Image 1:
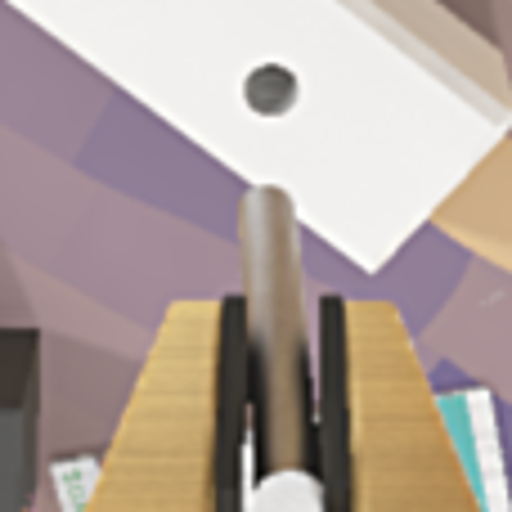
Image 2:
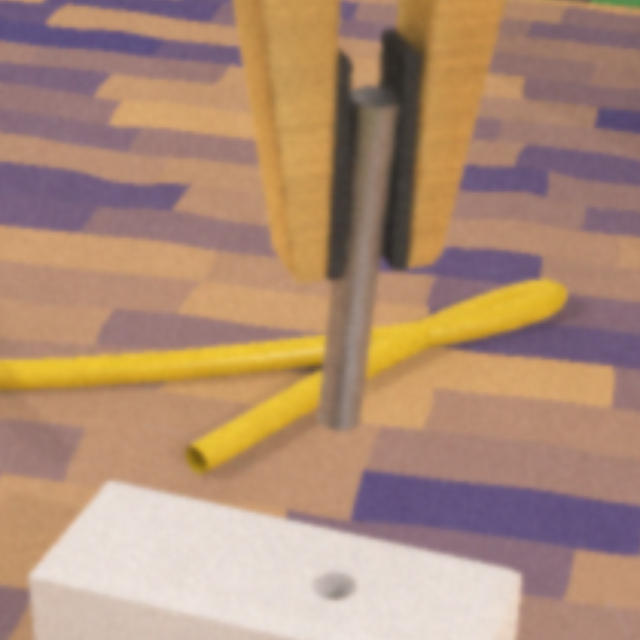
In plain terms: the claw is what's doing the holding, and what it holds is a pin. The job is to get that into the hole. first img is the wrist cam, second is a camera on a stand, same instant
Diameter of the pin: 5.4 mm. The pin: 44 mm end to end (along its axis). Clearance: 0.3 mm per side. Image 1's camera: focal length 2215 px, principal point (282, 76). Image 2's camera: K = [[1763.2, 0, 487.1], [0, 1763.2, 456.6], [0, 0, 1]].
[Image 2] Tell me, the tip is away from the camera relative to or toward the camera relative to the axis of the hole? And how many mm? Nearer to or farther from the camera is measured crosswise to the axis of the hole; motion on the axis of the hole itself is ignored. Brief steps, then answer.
Image 2: tip at (339, 418), hole at (334, 585)
Image 1: tip at (266, 209), hole at (271, 90)
Let g be the gap along the axis, d the offset away from image 2's camera, and s the offset to the right in image 2
s ≈ 0.1 mm
In image 2 it looks 20.8 mm out along the axis: 0.79 g + 0.61 d = 20.8
In image 1 it looks 11.0 mm out along the axis: 0.38 g - 0.87 d + 0.32 s = 11.0
Solving: g = 27.0 mm, d = -0.8 mm
Answer: 0.8 mm toward
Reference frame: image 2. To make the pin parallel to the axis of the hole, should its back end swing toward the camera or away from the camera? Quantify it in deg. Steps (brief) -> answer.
If it were straight, the pin would be seen about 58° from end-on
It's seen about 54° from end-on
Its back end leans 58 - 54 = 4° toward the camera, so its tip points away from the camera
Answer: 4° away
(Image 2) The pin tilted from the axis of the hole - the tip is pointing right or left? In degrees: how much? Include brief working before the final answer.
Tip at (339, 418)
30 mm back along its center line: (362, 207)
If it were straight, that would be at (344, 199)
The difference has a component of 18.6 px right
At about 8.72 px/mm, that's 18.6 / 8.72 = 2.1 mm
Its back end leans asin(2.1 / 30) = 4° that way, so its tip points left
Answer: 4° left
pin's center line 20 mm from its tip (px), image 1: (276, 327)
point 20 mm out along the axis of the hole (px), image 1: (270, 169)
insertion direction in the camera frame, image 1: [0.00, -0.37, 0.93]
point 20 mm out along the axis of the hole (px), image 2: (337, 461)
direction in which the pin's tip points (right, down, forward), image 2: [-0.14, 0.79, 0.59]
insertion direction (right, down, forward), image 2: [-0.07, 0.83, 0.55]
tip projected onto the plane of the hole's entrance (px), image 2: (334, 590)
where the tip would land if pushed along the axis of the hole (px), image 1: (268, 98)
